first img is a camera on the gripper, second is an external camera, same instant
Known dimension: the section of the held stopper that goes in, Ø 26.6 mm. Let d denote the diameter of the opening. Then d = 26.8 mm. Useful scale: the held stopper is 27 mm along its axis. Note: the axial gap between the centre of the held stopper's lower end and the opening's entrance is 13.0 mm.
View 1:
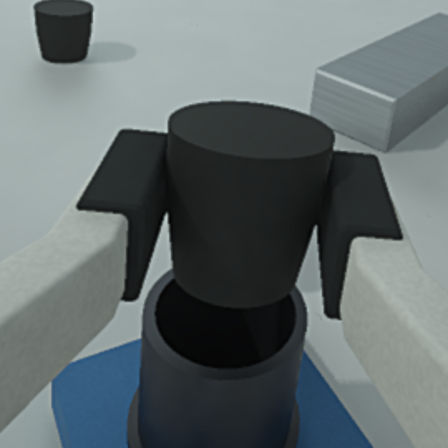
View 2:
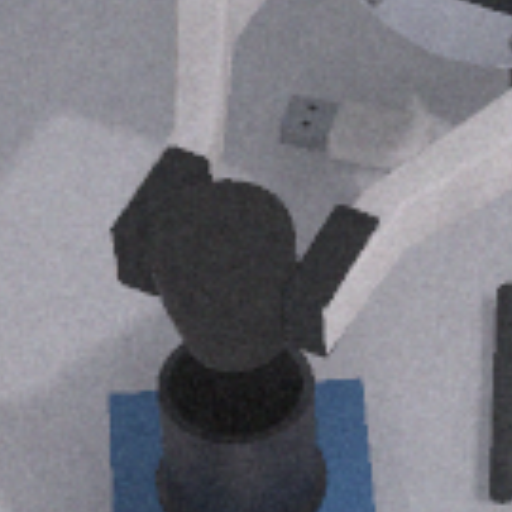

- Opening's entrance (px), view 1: [226, 309]
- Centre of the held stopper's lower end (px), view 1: [235, 269]
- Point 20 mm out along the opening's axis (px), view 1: [236, 222]
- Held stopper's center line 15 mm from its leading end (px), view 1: [245, 190]
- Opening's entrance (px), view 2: [235, 384]
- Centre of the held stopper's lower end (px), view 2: [238, 323]
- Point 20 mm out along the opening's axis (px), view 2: [230, 313]
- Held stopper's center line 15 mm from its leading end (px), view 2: [228, 277]
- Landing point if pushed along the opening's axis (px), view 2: [240, 369]
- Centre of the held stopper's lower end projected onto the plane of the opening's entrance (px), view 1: [229, 325]

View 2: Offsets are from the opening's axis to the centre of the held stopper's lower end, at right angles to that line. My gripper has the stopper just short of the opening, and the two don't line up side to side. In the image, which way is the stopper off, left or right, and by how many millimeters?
Right, 1 mm

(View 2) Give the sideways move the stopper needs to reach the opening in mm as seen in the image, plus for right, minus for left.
-1 mm

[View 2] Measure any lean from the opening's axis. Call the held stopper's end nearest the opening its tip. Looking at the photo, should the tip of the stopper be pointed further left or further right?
It should be pointed further left.

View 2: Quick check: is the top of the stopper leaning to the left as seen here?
Yes.

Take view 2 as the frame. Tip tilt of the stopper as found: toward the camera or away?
As found, the tip is tilted 8° away from the camera.

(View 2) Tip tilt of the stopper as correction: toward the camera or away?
As correction, the tip should be tilted 8° toward the camera.

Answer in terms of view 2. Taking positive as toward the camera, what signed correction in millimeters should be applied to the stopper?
+4 mm

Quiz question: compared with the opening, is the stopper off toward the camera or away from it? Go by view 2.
Away from it
